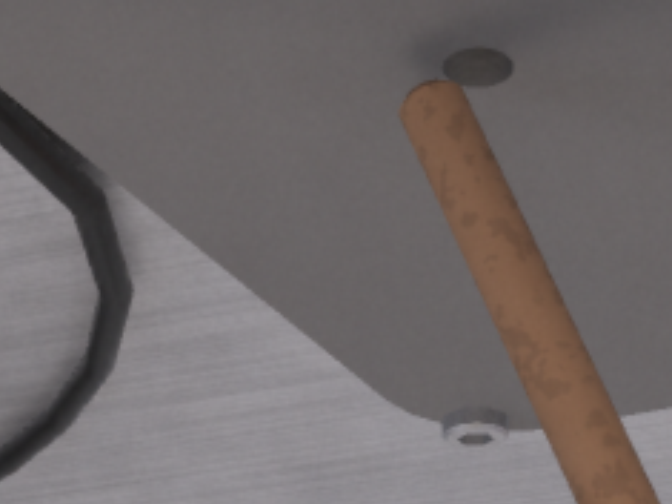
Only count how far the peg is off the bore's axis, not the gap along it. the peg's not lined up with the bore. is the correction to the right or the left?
to the right
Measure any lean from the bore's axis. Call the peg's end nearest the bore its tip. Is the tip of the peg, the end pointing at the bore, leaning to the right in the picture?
No
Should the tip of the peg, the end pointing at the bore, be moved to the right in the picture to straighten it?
Yes
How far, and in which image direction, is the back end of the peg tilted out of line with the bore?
21° to the right
